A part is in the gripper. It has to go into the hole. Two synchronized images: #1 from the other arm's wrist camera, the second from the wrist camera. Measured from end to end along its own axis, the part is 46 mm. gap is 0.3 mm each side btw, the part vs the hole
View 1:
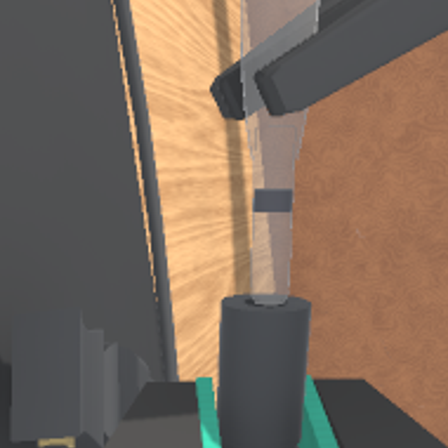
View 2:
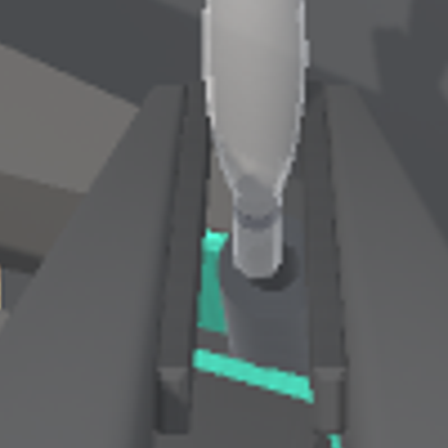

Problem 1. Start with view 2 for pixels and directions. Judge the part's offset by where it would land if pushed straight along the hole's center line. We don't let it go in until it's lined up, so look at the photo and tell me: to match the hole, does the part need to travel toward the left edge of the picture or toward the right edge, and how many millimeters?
Toward the right edge, 1.3 mm
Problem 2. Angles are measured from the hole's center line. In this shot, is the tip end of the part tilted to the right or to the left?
It's tilted to the left.
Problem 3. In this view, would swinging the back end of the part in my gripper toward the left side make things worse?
No
